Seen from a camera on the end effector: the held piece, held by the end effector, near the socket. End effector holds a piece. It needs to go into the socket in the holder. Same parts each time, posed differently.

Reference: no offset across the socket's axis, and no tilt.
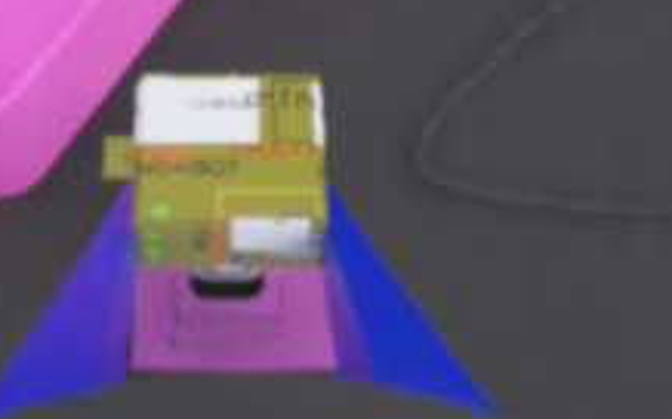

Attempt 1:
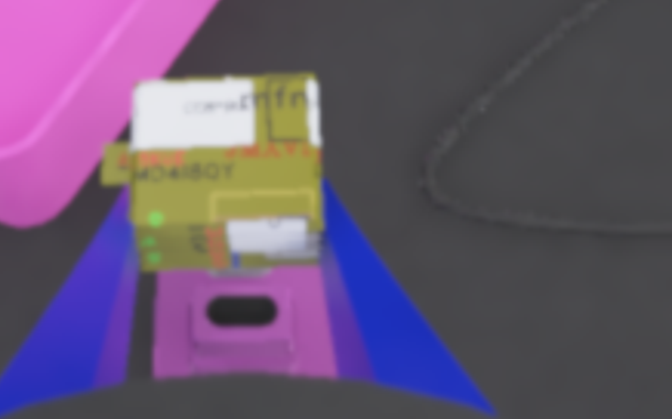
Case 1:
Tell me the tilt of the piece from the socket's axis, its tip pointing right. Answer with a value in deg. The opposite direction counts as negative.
2

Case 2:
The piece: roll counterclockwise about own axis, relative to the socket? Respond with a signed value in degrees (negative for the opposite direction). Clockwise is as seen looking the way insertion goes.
0

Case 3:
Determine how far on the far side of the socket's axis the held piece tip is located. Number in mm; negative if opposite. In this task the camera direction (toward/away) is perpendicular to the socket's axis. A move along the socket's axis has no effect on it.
2.4

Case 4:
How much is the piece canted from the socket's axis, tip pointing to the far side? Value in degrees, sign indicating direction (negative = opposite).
1
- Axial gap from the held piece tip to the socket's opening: 21.0 mm

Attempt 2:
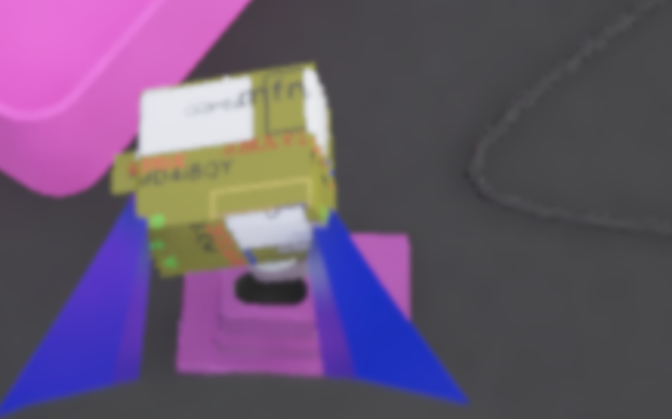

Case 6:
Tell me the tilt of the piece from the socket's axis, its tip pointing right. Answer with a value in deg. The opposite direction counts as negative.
12

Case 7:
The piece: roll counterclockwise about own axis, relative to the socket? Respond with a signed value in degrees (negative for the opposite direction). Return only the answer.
4

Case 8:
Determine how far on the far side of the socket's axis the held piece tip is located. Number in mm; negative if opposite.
-0.2

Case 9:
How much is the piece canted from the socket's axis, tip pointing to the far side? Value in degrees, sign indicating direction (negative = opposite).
0
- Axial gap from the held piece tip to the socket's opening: 12.2 mm

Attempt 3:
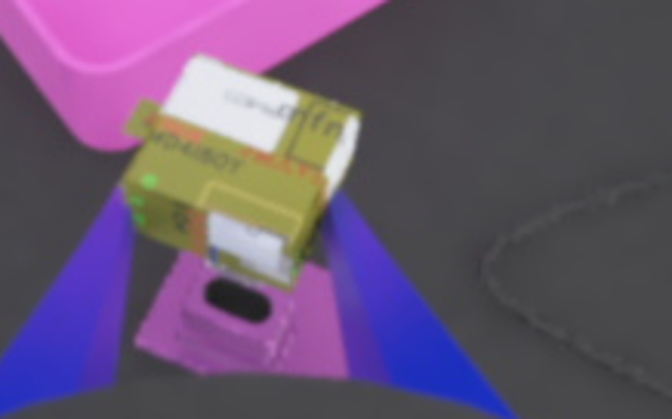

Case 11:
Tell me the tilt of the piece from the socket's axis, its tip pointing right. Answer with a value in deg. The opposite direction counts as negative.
0

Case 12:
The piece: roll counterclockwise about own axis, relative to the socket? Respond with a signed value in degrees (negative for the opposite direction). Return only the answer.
0

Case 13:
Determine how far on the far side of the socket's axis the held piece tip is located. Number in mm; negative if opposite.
0.1

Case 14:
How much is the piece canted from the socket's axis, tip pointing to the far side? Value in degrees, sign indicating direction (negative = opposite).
0
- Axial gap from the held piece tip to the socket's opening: 17.9 mm

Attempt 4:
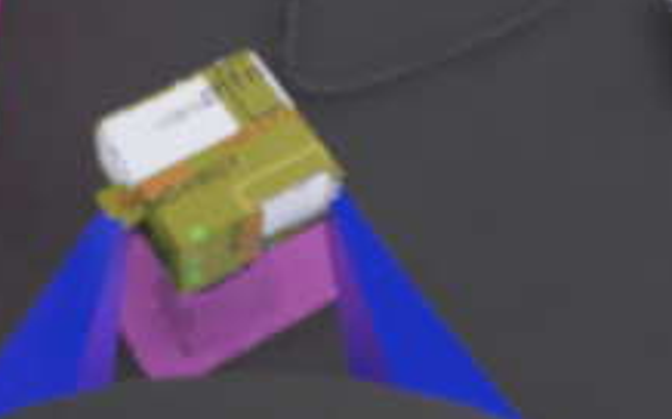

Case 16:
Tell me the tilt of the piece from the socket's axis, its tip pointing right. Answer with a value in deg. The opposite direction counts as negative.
0

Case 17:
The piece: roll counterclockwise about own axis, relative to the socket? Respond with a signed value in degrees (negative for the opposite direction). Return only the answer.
0

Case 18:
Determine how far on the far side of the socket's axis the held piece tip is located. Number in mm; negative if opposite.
-0.9

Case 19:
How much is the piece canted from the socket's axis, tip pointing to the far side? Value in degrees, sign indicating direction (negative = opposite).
1
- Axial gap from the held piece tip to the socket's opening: 0.4 mm

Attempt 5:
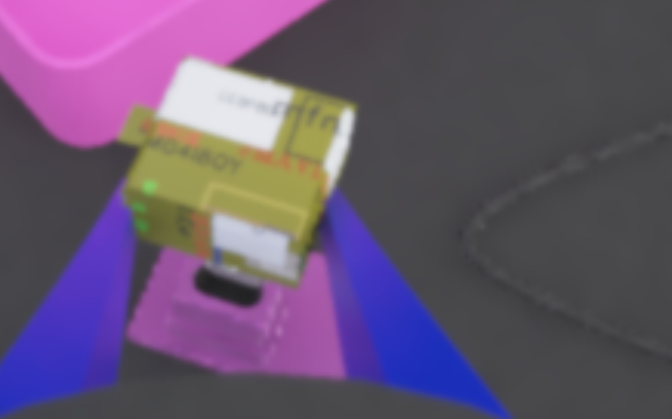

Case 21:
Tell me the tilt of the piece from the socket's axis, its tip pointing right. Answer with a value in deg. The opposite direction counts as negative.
1

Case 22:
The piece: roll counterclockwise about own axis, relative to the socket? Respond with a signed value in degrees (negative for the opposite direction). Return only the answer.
0

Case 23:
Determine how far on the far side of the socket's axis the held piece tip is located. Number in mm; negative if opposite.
-3.0

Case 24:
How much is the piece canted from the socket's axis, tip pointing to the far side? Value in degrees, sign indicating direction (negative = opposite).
0
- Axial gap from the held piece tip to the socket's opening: 16.5 mm

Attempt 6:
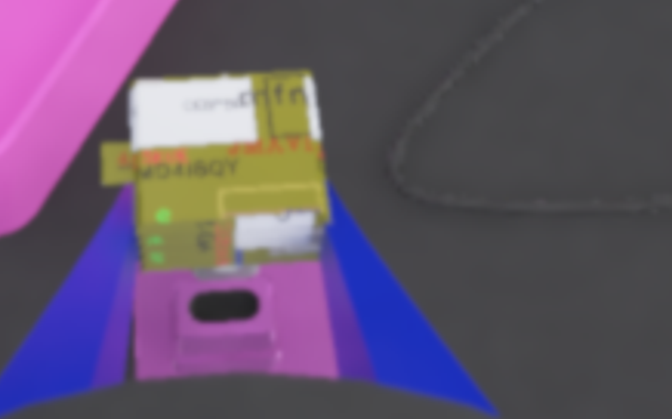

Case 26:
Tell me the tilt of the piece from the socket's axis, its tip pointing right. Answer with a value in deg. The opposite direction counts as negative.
0

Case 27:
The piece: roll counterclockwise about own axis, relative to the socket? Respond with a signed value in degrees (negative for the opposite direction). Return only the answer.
0

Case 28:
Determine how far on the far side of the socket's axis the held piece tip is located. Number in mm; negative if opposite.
0.0

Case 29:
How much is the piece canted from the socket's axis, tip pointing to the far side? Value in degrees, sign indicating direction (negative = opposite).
0
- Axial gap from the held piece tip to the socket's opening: 21.6 mm

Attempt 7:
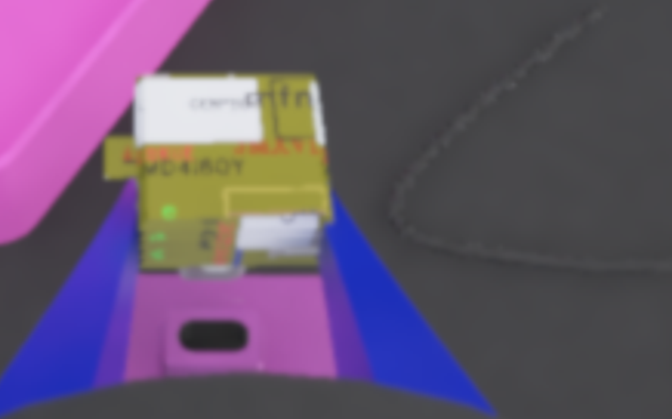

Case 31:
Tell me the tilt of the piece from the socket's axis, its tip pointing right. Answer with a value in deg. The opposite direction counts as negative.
-3

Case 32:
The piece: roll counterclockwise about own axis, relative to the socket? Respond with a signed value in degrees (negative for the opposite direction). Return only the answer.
3

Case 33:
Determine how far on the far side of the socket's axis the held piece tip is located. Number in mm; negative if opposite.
5.4

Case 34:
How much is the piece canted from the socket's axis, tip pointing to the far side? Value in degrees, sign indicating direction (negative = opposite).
0
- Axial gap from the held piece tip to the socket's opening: 26.2 mm
